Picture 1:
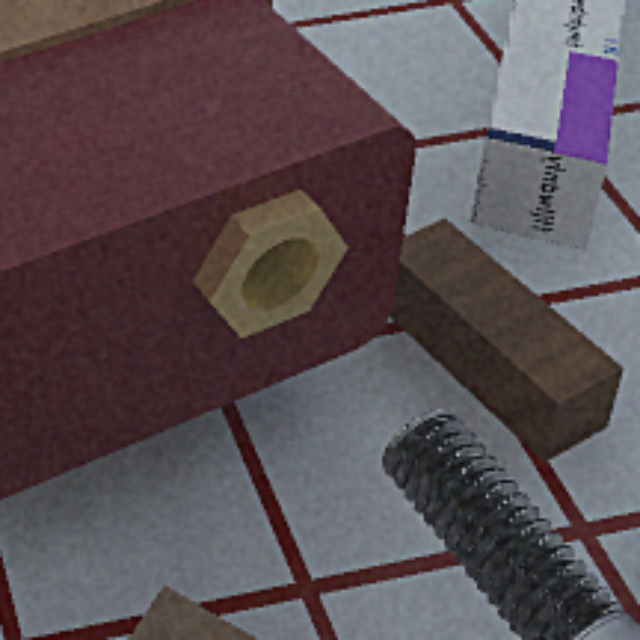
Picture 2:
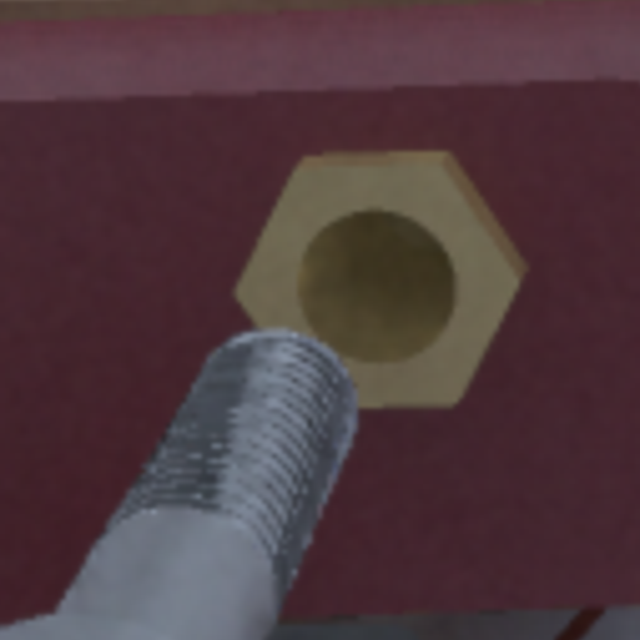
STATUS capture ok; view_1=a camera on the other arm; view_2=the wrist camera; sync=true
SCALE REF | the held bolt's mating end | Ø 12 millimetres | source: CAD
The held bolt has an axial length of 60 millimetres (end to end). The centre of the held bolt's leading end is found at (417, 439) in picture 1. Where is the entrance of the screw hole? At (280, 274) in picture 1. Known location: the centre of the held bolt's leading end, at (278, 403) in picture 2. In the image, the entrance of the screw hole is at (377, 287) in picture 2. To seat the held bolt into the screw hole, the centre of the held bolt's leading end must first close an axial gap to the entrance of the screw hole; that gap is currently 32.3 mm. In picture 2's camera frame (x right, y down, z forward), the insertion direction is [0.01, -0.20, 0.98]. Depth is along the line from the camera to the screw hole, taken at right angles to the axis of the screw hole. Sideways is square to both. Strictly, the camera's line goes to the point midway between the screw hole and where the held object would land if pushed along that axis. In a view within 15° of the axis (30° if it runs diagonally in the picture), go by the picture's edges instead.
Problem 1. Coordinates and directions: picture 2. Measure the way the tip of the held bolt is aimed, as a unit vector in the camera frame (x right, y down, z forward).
[0.00, -0.27, 0.96]

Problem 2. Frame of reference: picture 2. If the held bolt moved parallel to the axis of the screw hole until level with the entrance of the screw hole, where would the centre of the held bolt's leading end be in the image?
(360, 281)

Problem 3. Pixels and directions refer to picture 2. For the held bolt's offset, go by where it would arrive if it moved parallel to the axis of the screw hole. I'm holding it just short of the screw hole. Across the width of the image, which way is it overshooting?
To the left.

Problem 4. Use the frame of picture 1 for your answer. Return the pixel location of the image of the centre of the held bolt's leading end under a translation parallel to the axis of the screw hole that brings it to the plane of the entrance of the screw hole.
(272, 274)

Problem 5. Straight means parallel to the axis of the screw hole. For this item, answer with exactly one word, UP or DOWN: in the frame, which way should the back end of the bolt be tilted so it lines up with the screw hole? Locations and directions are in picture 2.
UP

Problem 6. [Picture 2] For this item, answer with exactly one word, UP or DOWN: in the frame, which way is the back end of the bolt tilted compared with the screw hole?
DOWN

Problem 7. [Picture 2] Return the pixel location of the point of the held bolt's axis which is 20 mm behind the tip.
(217, 522)

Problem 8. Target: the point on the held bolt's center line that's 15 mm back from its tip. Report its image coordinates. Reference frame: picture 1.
(497, 535)

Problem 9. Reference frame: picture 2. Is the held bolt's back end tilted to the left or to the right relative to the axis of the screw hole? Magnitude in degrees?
1° right

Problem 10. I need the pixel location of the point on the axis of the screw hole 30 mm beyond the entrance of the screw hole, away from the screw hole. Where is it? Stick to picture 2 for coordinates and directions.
(304, 400)

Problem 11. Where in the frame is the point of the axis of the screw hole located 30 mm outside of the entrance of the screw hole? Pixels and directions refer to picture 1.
(414, 425)

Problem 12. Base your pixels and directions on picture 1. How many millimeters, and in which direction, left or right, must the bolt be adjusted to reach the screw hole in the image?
0.8 mm, right

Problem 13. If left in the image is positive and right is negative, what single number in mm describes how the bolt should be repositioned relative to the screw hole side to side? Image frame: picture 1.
-0.8 mm

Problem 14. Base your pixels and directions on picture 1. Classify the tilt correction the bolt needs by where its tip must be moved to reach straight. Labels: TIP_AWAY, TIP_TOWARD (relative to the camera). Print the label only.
TIP_AWAY

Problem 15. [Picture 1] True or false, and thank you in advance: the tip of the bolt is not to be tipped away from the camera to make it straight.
False
